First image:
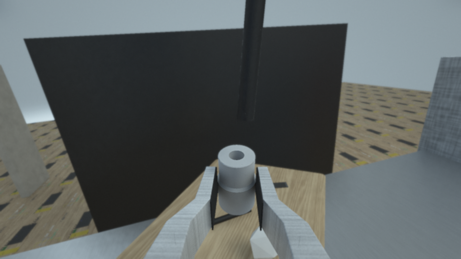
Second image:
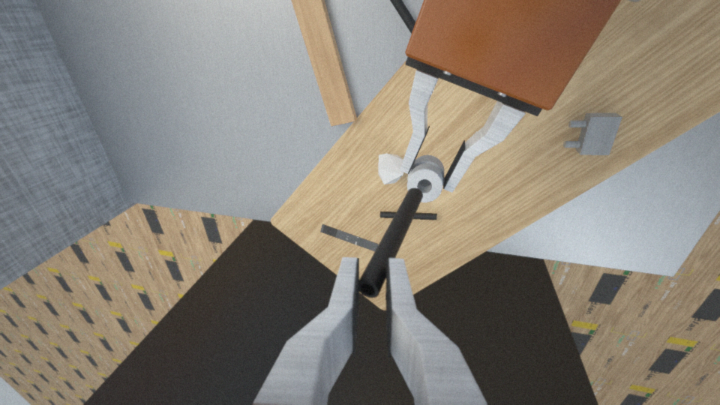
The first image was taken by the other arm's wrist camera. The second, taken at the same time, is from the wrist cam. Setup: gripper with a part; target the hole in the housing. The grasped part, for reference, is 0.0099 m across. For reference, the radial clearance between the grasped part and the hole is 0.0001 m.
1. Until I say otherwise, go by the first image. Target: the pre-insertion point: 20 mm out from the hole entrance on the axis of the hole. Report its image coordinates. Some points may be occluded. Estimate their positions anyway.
(236, 128)

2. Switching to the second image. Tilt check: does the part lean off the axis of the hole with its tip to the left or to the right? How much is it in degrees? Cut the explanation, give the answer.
7° right

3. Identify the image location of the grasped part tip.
(415, 194)

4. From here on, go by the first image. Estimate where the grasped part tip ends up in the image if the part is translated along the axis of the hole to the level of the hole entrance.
(244, 155)

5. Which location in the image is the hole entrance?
(236, 155)

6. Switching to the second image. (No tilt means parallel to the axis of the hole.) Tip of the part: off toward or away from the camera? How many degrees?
Toward, 12°

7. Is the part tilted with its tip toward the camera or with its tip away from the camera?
It's tilted 12° with its tip toward the camera.

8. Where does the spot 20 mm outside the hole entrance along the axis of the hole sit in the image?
(423, 195)

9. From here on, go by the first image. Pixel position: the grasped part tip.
(245, 119)

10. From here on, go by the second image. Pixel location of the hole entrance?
(424, 186)

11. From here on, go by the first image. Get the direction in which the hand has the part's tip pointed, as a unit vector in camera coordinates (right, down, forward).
[-0.06, 0.96, 0.29]

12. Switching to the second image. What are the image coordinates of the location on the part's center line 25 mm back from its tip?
(404, 216)

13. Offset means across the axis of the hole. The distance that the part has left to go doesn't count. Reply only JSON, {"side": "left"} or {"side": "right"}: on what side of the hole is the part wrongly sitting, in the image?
{"side": "left"}

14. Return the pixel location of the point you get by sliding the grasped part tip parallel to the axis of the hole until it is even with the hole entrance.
(418, 182)

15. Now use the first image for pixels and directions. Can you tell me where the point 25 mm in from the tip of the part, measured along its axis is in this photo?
(249, 74)

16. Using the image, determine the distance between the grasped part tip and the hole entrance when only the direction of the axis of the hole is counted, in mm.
26

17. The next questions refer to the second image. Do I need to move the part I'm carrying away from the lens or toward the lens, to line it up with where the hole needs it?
I need to move it away from the lens.

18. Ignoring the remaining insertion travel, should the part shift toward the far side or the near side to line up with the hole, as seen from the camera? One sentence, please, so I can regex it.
It should shift toward the far side.

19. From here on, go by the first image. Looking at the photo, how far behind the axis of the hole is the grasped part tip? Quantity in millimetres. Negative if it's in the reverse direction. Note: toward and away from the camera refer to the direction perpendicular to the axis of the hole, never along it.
0
